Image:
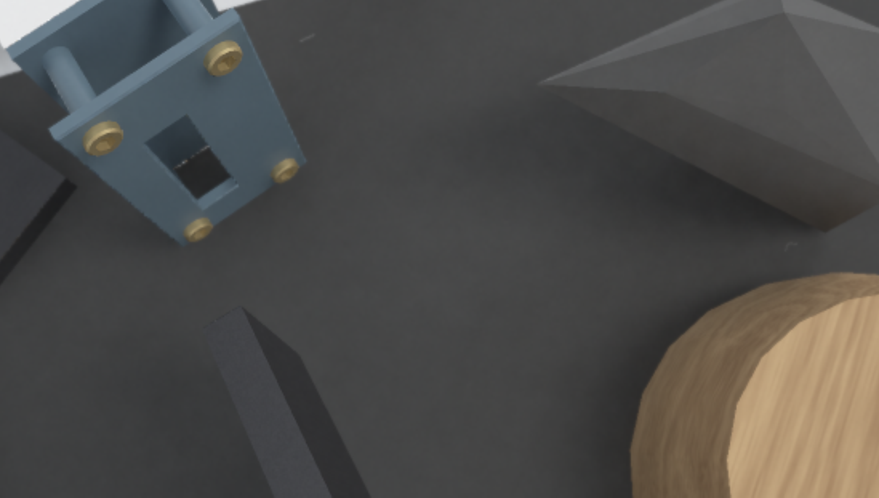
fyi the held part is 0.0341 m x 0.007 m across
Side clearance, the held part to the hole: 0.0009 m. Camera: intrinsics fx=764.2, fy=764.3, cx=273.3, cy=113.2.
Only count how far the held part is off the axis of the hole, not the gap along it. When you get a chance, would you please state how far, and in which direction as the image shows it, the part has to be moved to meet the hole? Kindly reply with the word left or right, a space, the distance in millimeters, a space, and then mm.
right 7 mm
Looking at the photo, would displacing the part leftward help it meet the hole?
No
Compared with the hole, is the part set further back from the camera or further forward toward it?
Further back
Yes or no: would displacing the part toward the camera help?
Yes
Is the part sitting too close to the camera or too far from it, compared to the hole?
Too far
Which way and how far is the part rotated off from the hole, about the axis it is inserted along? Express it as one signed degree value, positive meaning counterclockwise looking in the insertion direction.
+2°
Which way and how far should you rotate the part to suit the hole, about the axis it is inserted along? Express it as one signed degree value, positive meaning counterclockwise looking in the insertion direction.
-2°
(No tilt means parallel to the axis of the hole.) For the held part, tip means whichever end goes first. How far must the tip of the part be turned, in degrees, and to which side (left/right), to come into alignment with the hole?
5 degrees, left
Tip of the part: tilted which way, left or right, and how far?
5° to the right
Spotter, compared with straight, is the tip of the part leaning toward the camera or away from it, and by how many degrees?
Away from the camera, 6°
